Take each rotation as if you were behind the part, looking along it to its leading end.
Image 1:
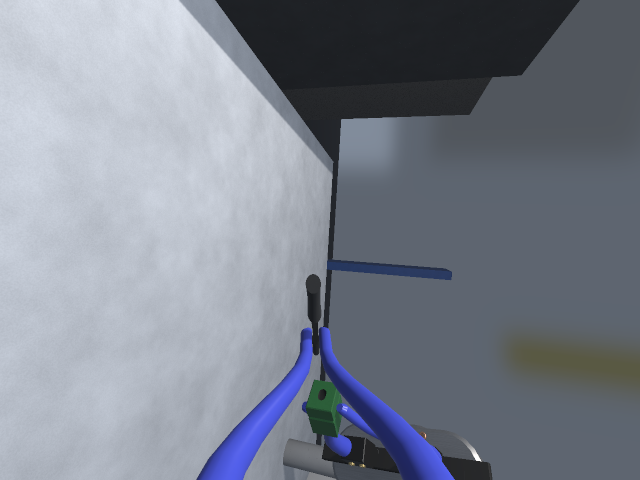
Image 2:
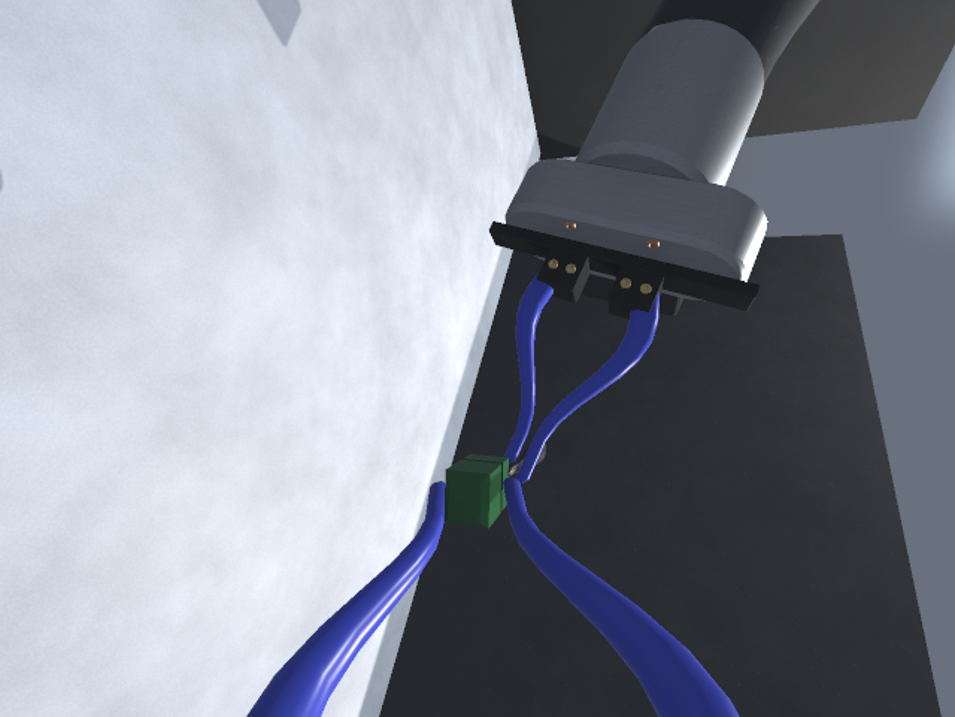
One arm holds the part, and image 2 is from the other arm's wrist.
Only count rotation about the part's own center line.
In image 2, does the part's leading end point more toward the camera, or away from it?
Toward
